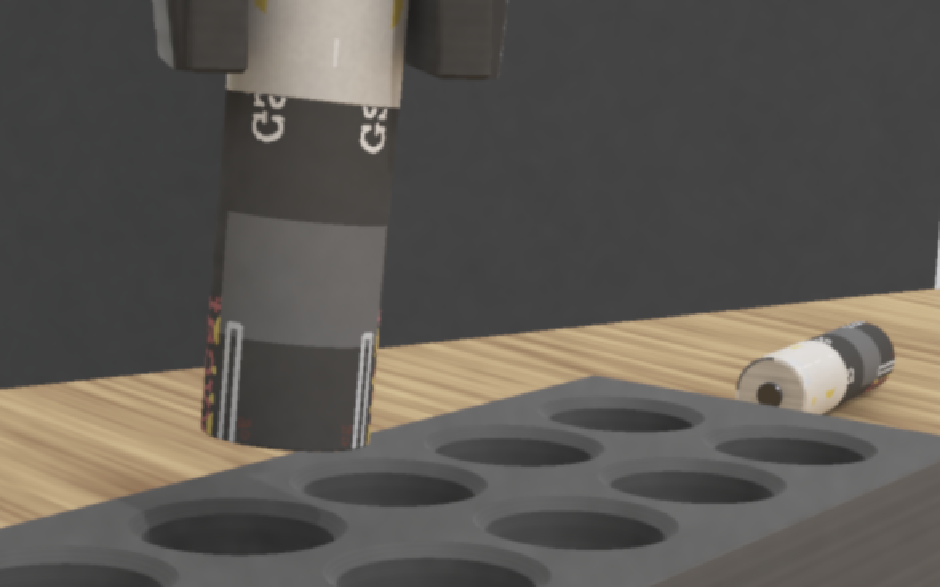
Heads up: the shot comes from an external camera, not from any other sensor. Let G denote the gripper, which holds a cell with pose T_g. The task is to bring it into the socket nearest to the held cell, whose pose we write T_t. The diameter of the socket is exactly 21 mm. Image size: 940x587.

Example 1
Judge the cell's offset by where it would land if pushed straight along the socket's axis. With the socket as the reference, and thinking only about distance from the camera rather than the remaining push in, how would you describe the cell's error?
Closer to the camera than the target
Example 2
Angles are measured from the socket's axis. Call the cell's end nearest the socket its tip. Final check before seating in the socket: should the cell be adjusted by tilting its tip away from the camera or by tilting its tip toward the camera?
It should be adjusted by tilting its tip 3° away from the camera.
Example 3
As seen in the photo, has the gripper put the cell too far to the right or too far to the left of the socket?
It has put it too far to the right.
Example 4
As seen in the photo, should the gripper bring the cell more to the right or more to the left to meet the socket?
It should bring it more to the left.
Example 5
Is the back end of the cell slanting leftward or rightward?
It slants rightward.
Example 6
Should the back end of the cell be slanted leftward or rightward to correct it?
It should be slanted leftward.
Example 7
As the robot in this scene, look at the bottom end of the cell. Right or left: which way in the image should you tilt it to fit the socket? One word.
right
